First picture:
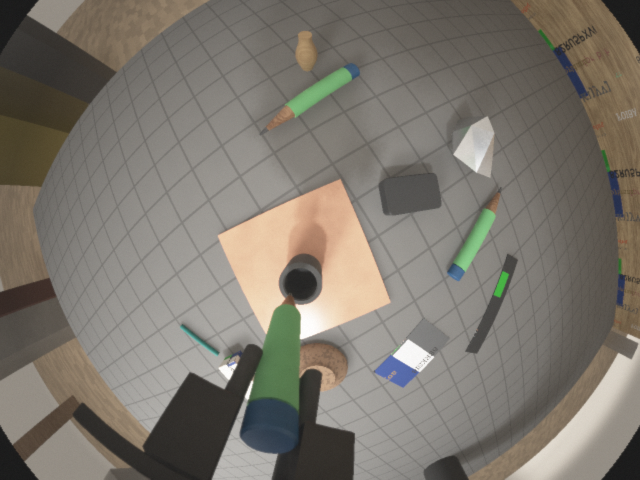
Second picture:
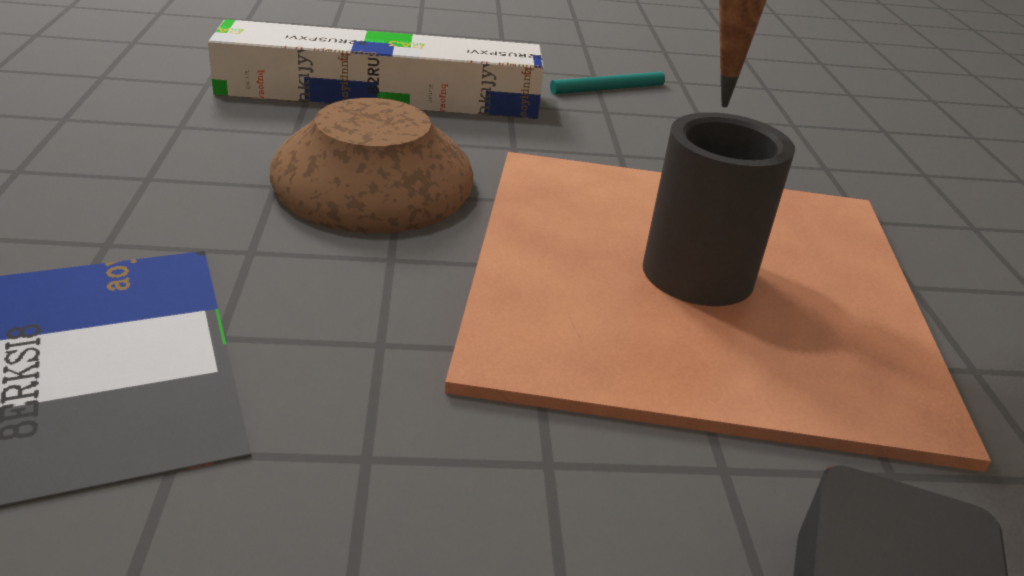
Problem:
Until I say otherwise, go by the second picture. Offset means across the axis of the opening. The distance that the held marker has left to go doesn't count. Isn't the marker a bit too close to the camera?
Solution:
No
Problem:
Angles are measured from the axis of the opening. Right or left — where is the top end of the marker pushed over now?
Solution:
It is pushed over to the left.
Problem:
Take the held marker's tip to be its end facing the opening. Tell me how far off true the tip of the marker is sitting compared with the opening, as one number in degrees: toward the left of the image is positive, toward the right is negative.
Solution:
-4°
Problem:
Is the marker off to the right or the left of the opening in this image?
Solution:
The left
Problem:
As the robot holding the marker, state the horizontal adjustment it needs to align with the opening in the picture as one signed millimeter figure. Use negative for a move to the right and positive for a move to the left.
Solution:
-4 mm
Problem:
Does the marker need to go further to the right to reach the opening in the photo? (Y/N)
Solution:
Y
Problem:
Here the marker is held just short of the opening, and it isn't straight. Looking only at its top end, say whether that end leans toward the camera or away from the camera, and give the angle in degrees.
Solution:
Toward the camera, 2°
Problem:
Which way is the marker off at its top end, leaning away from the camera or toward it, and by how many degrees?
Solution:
Toward the camera, 2°
